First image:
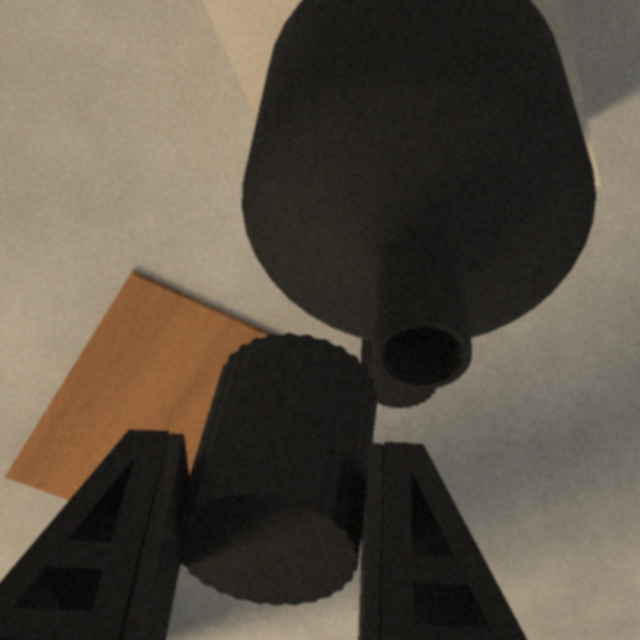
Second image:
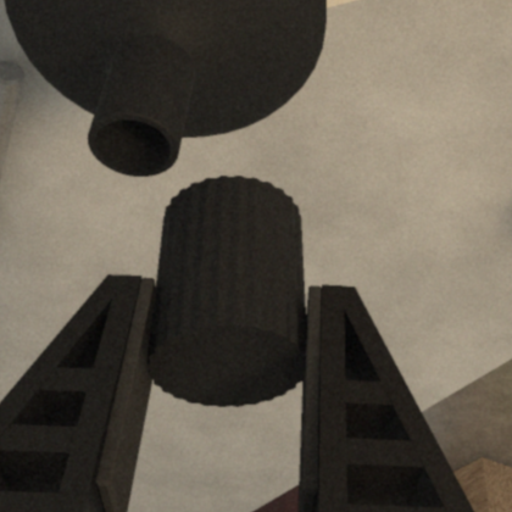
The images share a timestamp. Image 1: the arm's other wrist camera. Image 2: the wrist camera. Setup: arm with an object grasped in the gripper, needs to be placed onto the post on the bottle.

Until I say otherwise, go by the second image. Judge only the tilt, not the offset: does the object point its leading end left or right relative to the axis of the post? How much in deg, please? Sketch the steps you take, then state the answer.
Leading end at (233,221)
20 mm back along its center line: (229,340)
If it were straight, that would be at (218,339)
The difference has a component of 11.0 px right
At about 7.69 px/mm, that's 11.0 / 7.69 = 1.4 mm
Its rear end leans asin(1.4 / 20) = 4° that way, so its leading end points left
So: 4° left

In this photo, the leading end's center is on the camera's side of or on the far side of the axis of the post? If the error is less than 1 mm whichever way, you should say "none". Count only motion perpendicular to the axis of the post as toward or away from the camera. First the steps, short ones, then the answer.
The second image: leading end at (233,221), post at (133,147)
The first image: leading end at (298,391), post at (422,356)
Let g be the gap along the axis, d the offset away from the second image's camera, and s the offset to the right in the second image
s ≈ 16.7 mm
In the second image it looks 7.2 mm out along the axis: 0.72 g + 0.69 d - 0.06 s = 7.2
In the first image it looks 4.0 mm out along the axis: 0.7 g - 0.68 d - 0.21 s = 4.0
Solving: g = 11.1 mm, d = 0.3 mm
So: none

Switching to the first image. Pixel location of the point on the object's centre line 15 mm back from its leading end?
(279,485)

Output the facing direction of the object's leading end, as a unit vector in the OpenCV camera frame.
[0.08, -0.63, 0.77]

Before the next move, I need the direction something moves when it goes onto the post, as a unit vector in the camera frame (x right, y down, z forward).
[0.00, -0.64, 0.77]

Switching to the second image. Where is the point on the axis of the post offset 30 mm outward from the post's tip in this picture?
(89,312)

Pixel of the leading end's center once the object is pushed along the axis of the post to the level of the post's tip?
(239,168)

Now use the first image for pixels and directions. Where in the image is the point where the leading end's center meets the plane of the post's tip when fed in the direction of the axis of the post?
(305,332)
